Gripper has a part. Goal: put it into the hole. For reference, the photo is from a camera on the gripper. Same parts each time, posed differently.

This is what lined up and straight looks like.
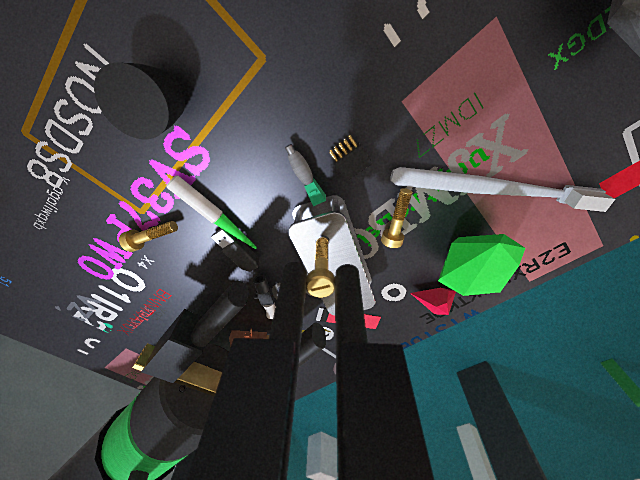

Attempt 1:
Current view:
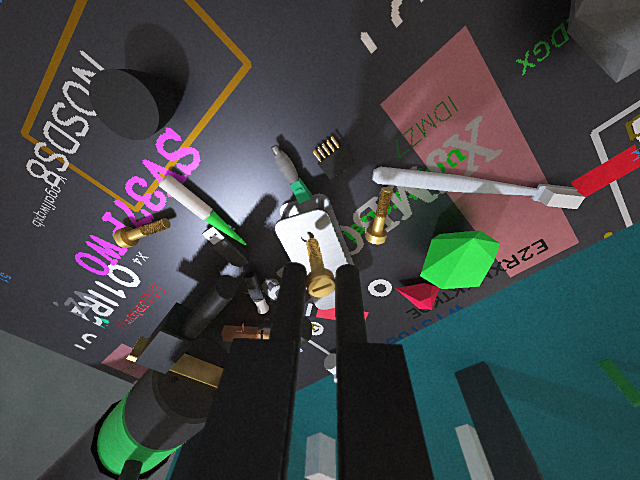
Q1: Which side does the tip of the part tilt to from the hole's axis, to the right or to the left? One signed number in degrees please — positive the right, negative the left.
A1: -10

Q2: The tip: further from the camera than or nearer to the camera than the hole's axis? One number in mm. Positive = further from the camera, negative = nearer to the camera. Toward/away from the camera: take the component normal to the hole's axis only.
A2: -3.1

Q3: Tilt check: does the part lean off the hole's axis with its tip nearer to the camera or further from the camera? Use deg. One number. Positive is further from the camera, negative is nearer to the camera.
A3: 1

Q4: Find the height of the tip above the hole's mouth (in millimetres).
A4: 10.3 mm

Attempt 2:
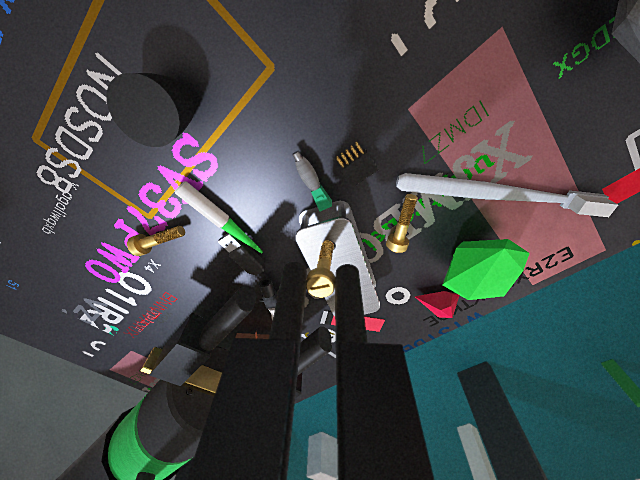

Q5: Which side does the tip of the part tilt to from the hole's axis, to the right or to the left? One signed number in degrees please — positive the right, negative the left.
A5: 5

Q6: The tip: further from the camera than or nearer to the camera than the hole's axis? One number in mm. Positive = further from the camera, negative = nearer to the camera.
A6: -1.5

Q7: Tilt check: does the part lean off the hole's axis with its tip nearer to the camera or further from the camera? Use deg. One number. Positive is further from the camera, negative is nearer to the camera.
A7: 4

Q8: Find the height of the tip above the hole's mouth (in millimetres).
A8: 1.5 mm

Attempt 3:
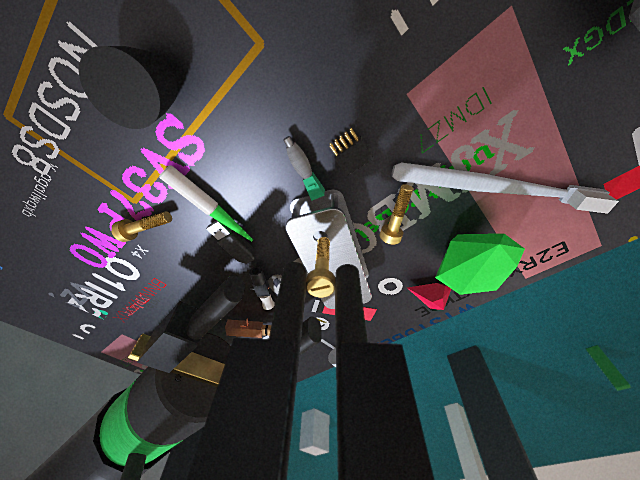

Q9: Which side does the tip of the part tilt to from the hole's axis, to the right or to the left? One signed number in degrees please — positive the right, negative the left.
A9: 1

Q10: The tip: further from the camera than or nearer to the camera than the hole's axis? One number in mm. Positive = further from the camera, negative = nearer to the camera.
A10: 3.5

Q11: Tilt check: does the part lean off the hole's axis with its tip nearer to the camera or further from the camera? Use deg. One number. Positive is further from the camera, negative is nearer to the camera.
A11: 3

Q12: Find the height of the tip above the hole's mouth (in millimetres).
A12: 0.3 mm

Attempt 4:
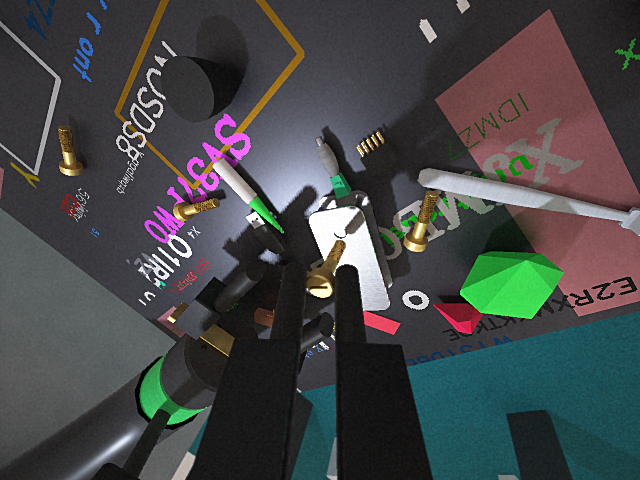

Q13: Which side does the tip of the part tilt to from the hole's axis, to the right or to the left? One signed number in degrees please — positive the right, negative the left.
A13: 3

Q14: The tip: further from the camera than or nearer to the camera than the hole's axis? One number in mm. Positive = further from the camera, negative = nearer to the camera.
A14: 1.5

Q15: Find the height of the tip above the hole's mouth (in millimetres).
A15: 9.1 mm

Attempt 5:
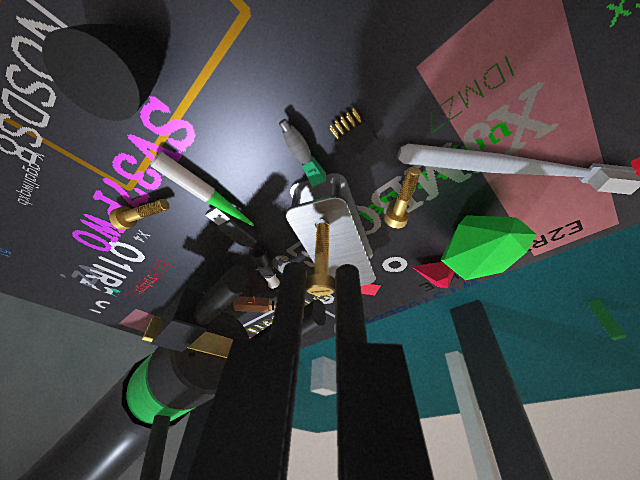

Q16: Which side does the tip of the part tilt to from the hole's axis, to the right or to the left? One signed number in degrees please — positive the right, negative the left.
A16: 0

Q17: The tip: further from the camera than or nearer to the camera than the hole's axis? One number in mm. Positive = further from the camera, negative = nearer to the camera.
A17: -1.4

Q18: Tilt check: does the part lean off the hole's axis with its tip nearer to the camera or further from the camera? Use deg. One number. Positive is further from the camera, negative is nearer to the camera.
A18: -14

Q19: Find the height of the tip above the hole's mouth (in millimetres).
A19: 2.1 mm

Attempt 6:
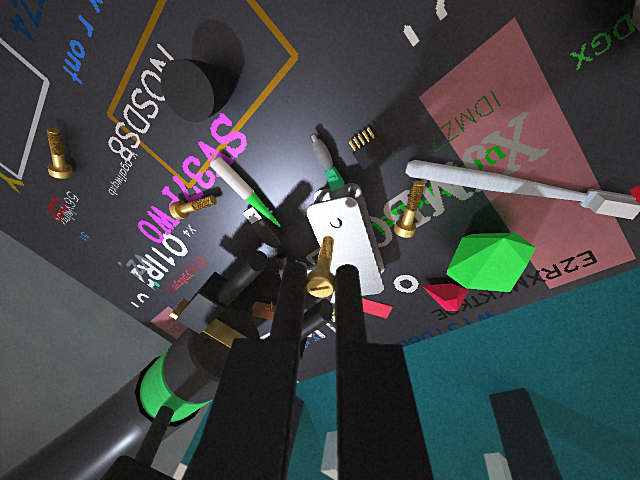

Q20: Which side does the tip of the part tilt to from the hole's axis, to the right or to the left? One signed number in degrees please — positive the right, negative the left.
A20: -5

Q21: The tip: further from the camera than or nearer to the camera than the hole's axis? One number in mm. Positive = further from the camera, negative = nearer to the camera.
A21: -1.1

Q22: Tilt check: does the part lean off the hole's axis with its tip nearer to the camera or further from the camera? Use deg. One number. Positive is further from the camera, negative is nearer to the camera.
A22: -2

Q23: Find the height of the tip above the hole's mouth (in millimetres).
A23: 23.7 mm
